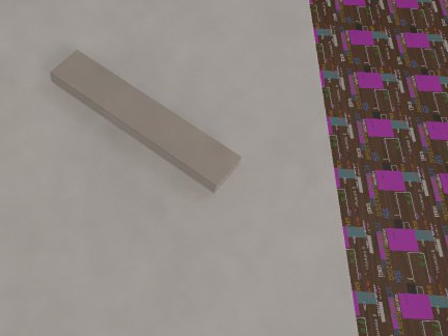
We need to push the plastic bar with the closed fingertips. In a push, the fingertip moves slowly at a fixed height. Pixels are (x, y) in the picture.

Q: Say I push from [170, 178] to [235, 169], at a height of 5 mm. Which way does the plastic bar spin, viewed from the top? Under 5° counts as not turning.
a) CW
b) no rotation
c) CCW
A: c

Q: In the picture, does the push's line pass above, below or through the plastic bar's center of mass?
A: Below it
